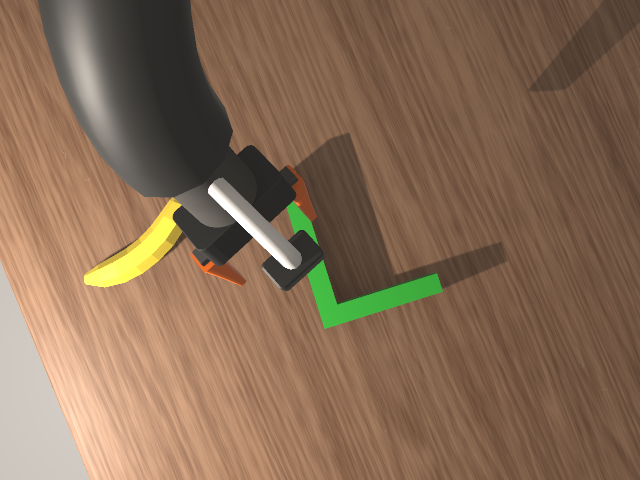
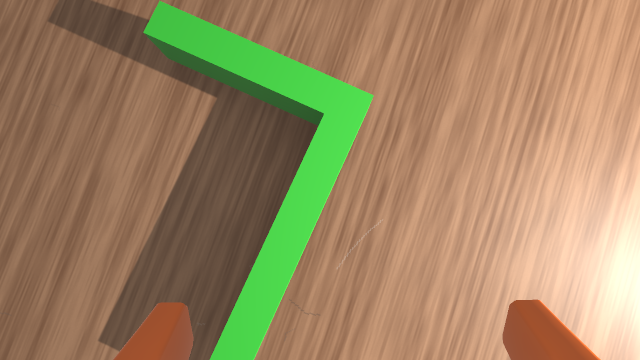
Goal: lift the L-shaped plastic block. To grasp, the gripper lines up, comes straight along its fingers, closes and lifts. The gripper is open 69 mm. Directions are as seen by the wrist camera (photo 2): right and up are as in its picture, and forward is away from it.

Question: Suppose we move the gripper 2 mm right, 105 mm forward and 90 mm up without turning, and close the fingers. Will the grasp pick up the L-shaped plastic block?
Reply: No.

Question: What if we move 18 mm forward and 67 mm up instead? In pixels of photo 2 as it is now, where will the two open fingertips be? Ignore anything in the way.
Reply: (212, 44) and (474, 41)

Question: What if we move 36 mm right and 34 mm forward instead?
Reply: (346, 283) and (575, 282)

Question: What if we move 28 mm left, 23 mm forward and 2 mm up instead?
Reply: (116, 288) and (366, 286)
